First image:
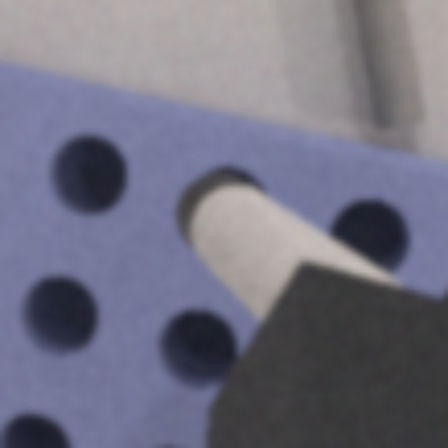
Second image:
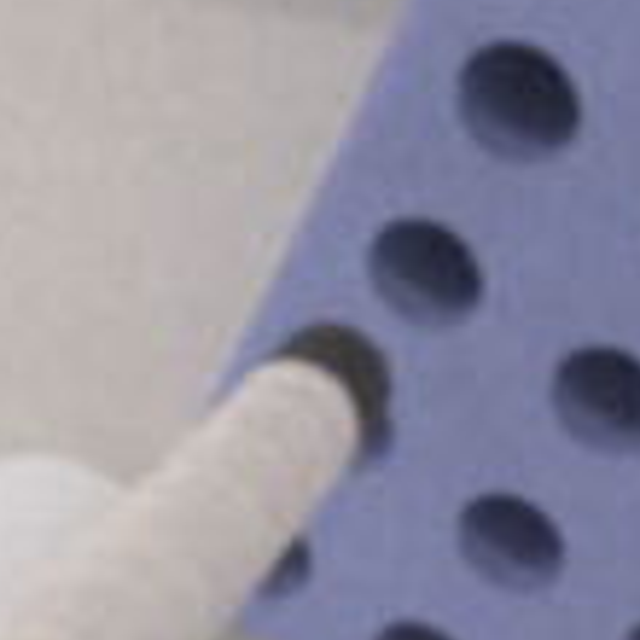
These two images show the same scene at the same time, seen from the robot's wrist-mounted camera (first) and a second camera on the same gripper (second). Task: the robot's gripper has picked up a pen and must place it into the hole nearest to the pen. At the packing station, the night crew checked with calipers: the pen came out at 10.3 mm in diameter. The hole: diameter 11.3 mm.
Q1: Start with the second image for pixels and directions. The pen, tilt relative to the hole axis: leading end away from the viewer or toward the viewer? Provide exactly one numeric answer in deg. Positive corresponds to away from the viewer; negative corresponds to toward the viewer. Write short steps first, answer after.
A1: If it were straight, the pen would be seen about 39° from end-on
It's seen about 22° from end-on
Its tail end leans 39 - 22 = 17° toward the viewer, so its leading end points away from the viewer
So: +17
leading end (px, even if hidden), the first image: (215, 213)
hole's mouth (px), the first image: (227, 207)
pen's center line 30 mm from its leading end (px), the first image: (268, 257)
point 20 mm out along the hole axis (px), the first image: (214, 215)
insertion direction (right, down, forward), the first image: [-0.06, 0.07, 1.00]
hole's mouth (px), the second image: (424, 274)
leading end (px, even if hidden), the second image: (334, 378)
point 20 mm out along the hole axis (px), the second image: (334, 384)
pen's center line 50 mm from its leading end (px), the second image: (125, 618)
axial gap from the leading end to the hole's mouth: 19.4 mm
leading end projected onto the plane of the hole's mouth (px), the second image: (422, 272)
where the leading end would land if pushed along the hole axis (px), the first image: (228, 205)
